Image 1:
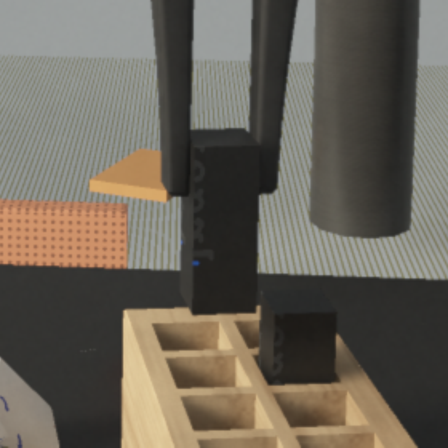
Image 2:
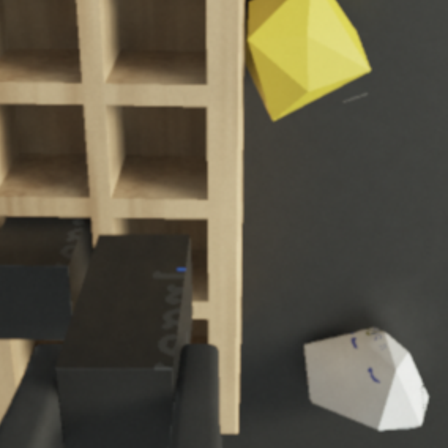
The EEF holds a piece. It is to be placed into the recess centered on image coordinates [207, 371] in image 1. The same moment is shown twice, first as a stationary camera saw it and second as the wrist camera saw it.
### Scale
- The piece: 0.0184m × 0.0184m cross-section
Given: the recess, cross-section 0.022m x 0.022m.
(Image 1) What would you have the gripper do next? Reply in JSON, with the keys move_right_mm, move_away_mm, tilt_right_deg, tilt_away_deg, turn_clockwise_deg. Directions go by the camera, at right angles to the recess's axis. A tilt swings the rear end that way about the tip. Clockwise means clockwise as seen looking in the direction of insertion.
{"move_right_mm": -2.5, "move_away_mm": 9.5, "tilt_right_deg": 0, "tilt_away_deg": 0, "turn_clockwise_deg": 1}
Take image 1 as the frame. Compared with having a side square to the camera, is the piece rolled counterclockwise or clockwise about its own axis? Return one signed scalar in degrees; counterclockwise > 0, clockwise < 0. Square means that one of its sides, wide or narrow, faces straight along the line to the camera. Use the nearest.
13
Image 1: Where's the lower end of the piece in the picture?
[217, 302]
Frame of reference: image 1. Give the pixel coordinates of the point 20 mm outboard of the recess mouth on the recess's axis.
[208, 307]
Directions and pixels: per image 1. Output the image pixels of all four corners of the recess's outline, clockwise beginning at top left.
[164, 357], [236, 355], [252, 386], [176, 388]
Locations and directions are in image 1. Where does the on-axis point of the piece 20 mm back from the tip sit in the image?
[218, 235]
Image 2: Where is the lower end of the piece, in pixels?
[146, 274]
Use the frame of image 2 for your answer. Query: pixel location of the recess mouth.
[161, 260]
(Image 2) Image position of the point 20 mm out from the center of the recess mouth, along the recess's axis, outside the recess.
[153, 303]
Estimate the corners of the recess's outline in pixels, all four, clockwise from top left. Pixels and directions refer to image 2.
[111, 217], [208, 218], [208, 302], [116, 301]
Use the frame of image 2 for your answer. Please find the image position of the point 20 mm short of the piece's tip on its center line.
[136, 324]
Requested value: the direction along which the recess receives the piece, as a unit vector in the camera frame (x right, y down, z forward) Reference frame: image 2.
[0.00, -0.46, 0.89]
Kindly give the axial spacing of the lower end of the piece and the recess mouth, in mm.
25
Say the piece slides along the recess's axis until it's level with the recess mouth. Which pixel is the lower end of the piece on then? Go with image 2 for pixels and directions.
[158, 222]
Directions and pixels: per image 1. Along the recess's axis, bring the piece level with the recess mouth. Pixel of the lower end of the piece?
[215, 385]
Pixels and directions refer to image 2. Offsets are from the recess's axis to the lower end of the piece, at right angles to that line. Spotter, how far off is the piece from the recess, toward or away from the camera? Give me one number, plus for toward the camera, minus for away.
+9 mm
